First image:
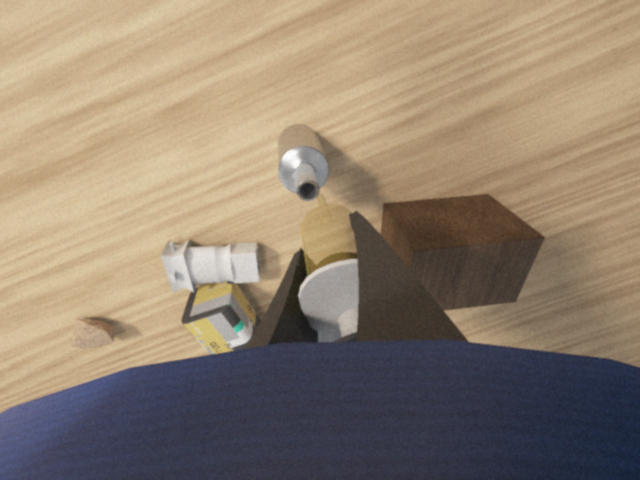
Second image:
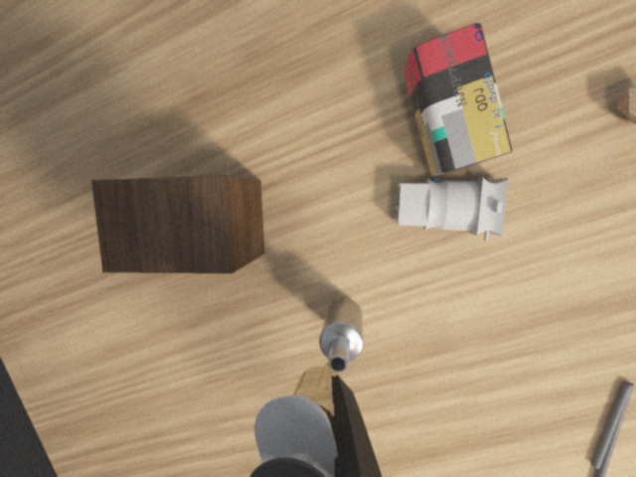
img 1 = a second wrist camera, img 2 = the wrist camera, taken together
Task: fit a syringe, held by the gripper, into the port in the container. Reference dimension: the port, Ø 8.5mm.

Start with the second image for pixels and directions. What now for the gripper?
Swing the syringe's back end 5° away from the viewer, pivoting on its tip. Move the syringe 5 mm to the right. Then push it straight in.
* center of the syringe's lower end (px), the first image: (320, 197)
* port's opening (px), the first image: (308, 191)
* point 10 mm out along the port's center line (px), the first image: (310, 200)
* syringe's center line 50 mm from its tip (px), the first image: (340, 271)
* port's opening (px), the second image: (337, 364)
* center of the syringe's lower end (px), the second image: (327, 366)
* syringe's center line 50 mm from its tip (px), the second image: (311, 426)
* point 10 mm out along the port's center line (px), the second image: (336, 374)
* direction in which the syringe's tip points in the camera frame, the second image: [0.15, -0.05, 0.99]
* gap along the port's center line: 5 mm
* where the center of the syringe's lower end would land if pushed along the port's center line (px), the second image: (328, 361)
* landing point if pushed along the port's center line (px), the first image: (318, 193)

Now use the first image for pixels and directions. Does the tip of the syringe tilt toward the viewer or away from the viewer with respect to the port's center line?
toward

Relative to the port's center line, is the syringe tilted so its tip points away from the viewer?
no
